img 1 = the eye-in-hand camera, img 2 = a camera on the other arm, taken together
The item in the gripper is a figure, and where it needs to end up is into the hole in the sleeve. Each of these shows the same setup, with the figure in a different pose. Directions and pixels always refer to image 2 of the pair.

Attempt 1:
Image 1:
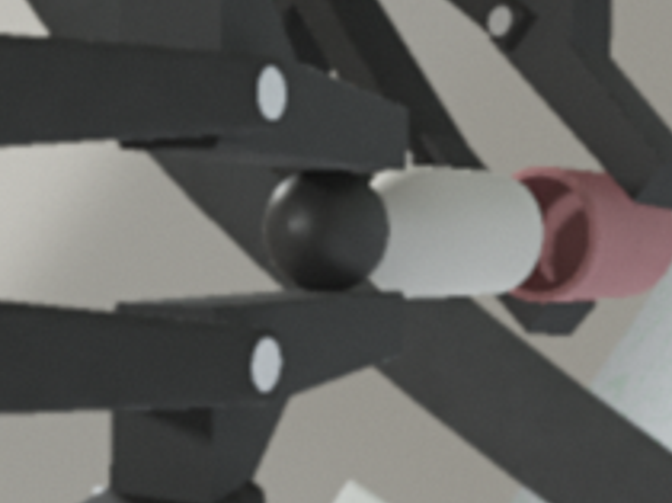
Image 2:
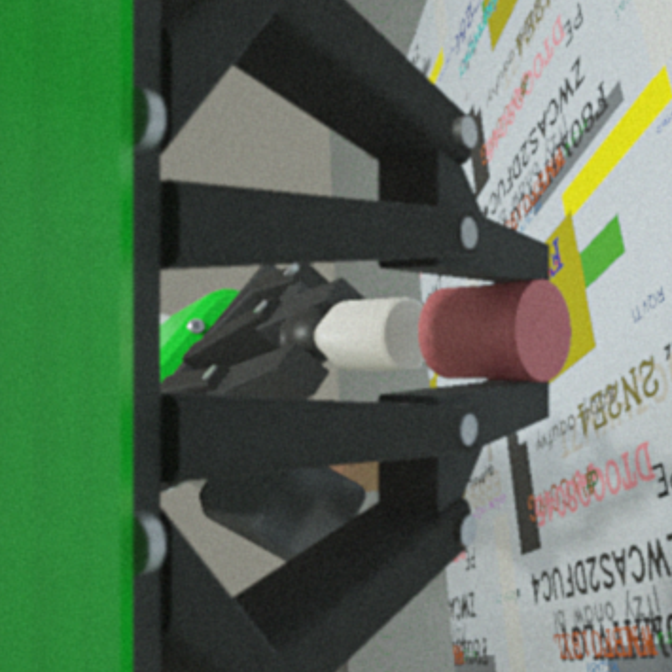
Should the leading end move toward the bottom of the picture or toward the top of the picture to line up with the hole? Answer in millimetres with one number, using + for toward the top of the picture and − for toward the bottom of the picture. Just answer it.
0.0
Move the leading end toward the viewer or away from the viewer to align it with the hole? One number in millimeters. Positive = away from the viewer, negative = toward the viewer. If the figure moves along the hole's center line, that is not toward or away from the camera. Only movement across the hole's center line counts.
0.0

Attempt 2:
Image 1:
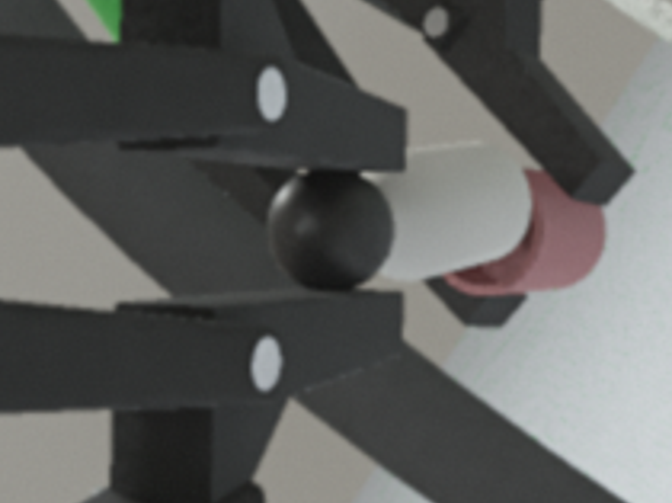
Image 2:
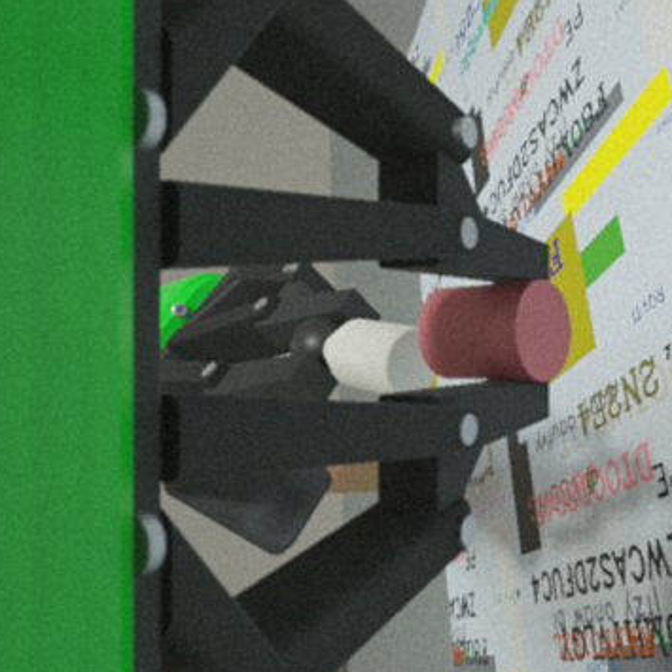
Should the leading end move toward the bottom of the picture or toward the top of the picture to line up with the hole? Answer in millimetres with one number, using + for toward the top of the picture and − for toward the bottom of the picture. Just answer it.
+6.5
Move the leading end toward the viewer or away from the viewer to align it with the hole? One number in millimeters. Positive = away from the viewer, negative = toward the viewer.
-1.7

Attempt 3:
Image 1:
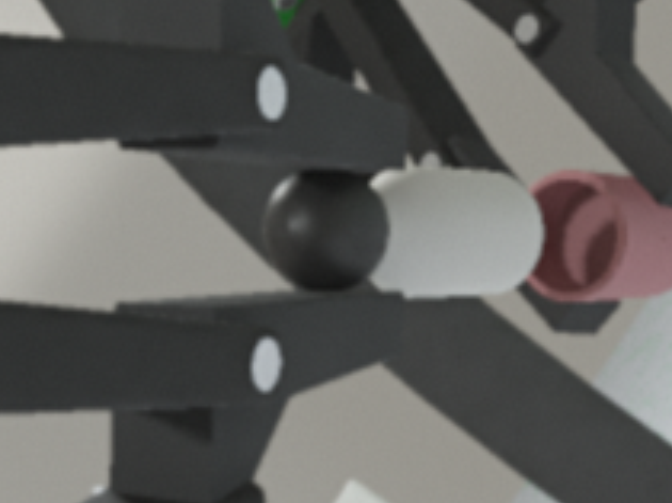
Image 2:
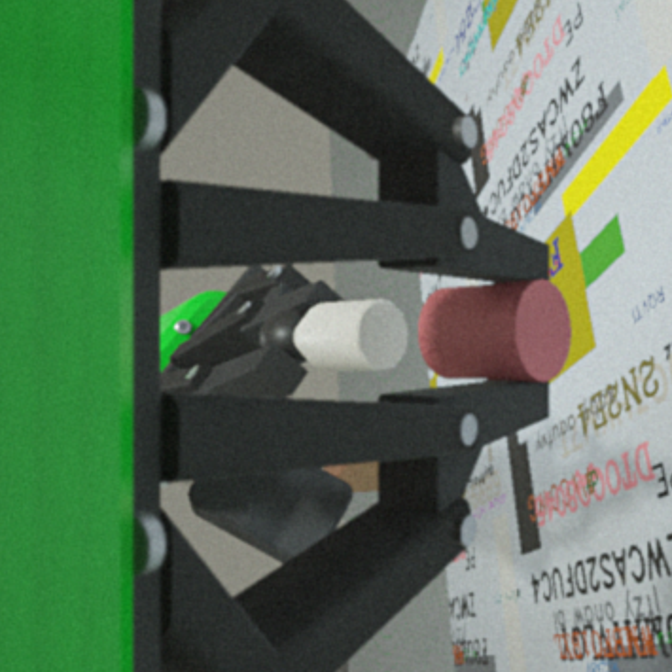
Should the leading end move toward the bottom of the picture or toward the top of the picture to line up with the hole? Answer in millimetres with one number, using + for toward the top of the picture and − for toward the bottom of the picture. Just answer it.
+0.1
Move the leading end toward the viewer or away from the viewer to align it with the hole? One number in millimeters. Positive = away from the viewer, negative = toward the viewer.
+0.2

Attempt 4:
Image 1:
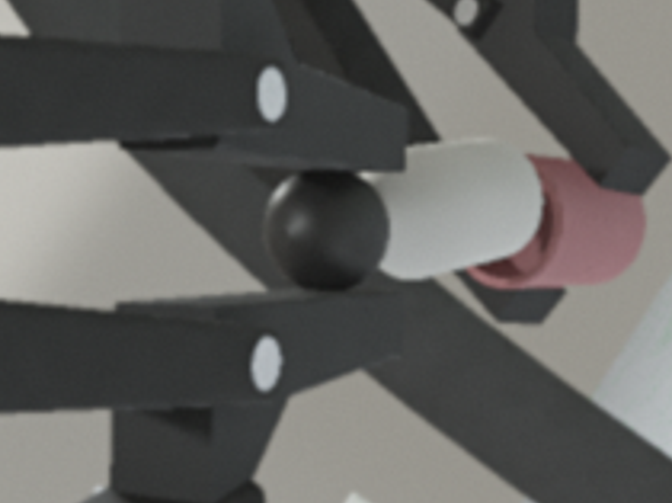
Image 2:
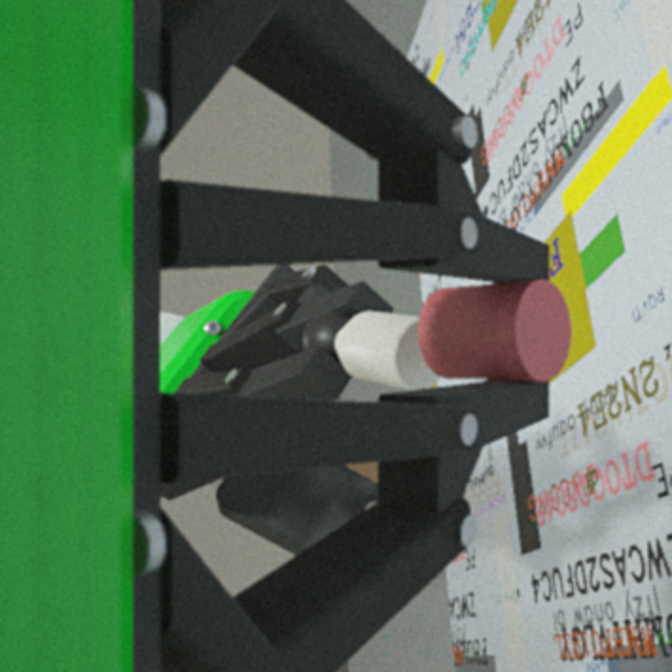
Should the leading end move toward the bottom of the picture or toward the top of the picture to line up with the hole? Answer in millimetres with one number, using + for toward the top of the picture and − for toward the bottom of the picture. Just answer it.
+4.5
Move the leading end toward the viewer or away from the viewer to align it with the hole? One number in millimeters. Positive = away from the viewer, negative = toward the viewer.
-0.7
